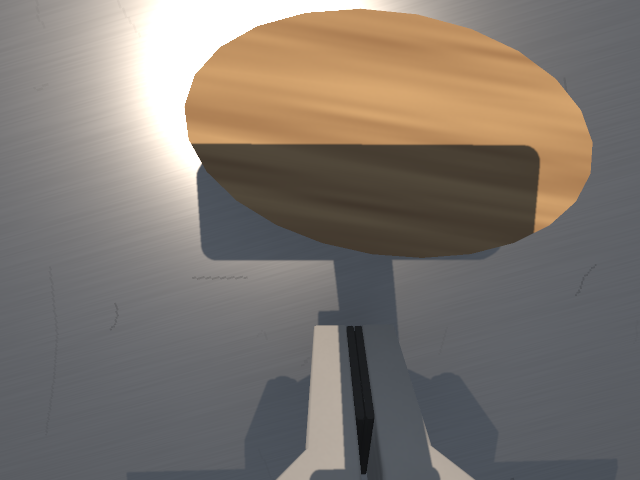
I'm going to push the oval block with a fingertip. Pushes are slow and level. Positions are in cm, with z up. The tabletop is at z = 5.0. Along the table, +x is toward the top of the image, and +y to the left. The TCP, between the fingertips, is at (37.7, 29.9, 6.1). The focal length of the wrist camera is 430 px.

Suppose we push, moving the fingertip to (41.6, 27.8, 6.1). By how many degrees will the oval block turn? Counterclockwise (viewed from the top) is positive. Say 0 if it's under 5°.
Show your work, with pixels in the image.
The push goes from (351, 356) to (446, 196).
In the image, it goes mostly up.
The center of mass is at (384, 141).
The push's line passes right of the center of mass.
Pushing up, right of the center of mass, turns it counterclockwise.
Answer: 25

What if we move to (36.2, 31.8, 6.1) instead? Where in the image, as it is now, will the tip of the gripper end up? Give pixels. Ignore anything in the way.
(273, 415)

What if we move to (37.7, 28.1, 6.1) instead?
(424, 355)

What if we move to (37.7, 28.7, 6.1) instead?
(402, 355)

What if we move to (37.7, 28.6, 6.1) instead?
(406, 355)
